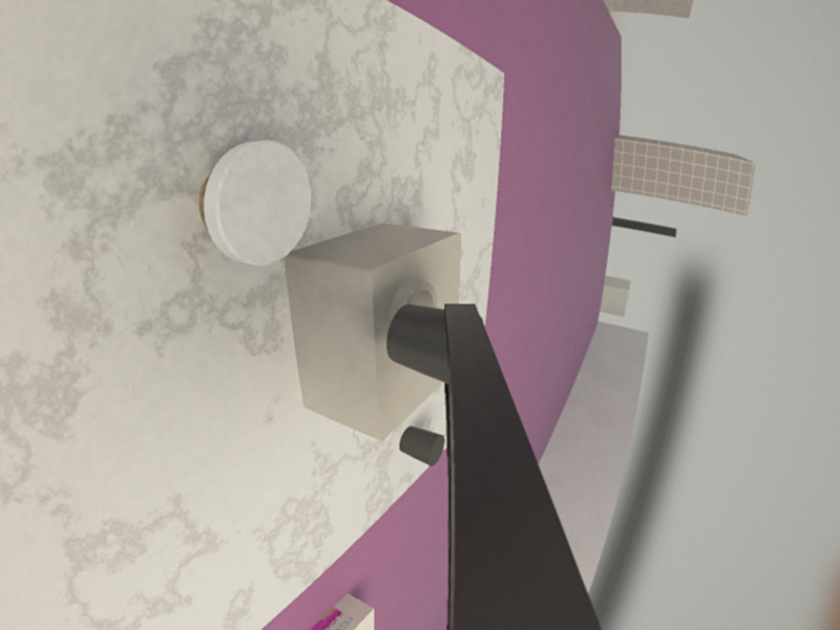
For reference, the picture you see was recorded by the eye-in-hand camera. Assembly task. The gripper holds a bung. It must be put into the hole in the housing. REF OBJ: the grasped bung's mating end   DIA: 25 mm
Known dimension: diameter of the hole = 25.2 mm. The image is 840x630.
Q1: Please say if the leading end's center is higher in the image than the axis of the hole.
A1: no

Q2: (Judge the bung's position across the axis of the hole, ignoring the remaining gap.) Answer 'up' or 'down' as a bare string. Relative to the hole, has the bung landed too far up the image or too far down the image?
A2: down

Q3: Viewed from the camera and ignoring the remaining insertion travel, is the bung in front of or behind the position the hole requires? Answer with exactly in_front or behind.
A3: in_front

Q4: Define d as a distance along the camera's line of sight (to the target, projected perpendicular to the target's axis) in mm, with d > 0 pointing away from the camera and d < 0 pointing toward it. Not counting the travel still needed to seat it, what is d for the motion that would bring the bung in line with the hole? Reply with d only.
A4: 27.0

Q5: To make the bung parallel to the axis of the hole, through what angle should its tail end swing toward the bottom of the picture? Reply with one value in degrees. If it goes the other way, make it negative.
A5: -1
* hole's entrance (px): (420, 318)
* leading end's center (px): (403, 333)
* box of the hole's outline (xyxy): [405, 290, 434, 346]
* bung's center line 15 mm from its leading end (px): (438, 343)
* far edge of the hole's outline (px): (432, 321)
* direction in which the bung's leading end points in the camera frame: [-0.87, -0.23, 0.44]
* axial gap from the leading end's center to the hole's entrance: 8.4 mm
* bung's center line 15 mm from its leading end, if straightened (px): (438, 342)
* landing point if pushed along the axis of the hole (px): (384, 328)
